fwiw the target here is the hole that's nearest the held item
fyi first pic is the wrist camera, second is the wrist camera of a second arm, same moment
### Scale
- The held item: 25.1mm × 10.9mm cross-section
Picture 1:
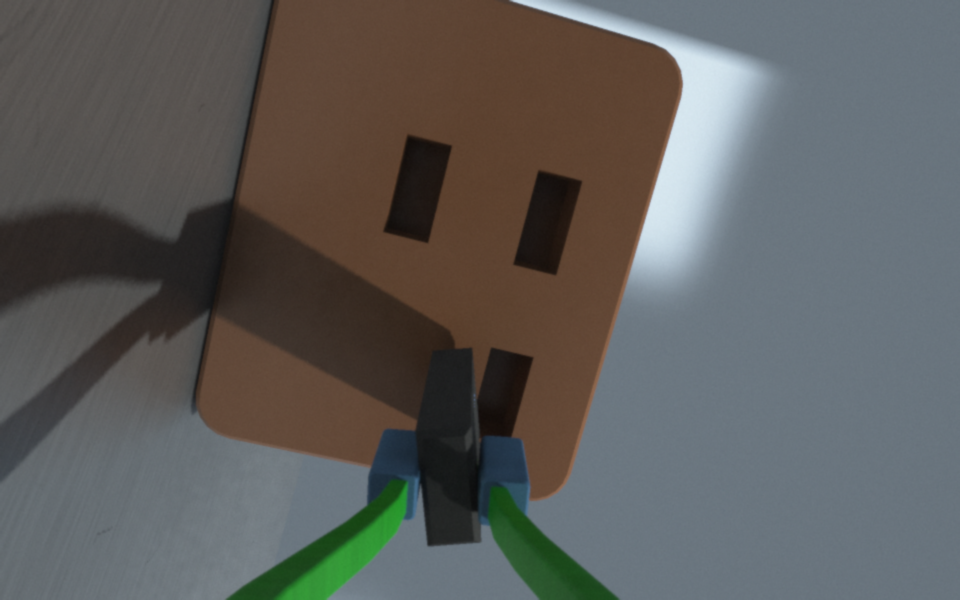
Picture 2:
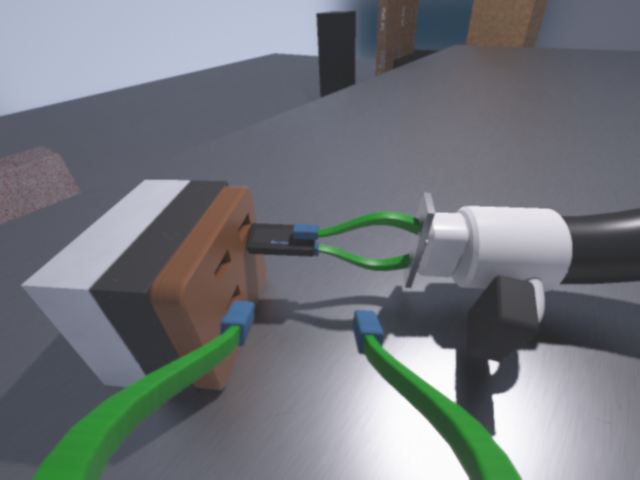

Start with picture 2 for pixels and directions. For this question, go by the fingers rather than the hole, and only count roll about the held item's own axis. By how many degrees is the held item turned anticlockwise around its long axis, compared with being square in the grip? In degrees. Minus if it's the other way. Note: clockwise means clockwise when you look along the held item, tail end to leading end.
9
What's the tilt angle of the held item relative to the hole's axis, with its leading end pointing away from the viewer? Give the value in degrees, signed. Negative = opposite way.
-4
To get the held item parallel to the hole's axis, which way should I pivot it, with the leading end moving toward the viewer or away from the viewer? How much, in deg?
Away, 4 deg
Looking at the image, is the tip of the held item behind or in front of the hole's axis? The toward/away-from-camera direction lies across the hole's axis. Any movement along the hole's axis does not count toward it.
Behind
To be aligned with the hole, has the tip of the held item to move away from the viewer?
No
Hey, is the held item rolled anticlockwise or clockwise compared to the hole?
Anticlockwise
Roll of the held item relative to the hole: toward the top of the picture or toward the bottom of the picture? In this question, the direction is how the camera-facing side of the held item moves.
Down
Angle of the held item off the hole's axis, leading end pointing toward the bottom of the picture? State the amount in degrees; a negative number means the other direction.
0
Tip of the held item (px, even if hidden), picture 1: (456, 390)
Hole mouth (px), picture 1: (500, 396)
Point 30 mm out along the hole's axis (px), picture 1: (513, 435)
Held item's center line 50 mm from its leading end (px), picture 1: (449, 474)
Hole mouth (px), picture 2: (244, 226)
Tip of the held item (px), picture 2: (249, 238)
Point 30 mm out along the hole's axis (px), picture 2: (279, 227)
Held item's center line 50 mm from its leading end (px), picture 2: (306, 240)
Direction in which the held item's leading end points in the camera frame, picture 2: [-1.00, -0.04, 0.06]
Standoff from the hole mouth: 0.0014 m
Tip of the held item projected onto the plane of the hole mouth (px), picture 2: (247, 238)
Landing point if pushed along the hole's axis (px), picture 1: (456, 389)
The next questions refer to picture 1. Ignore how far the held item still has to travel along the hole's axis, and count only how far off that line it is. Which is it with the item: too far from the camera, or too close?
Too close to the camera, 5.0 mm.
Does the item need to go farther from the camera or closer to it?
Farther from the camera, by 5.0 mm.
